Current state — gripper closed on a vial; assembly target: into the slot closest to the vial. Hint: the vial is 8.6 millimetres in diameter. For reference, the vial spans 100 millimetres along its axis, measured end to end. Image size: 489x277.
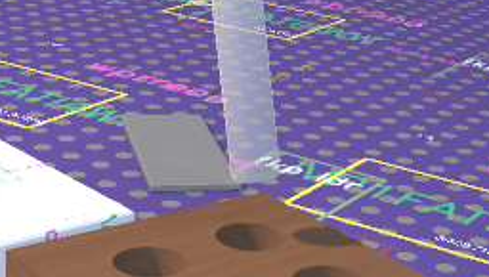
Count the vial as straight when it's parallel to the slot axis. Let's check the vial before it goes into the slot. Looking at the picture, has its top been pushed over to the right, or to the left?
Left

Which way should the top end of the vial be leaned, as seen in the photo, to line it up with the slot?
Right

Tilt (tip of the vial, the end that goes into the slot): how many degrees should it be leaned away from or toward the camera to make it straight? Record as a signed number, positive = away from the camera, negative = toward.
6°
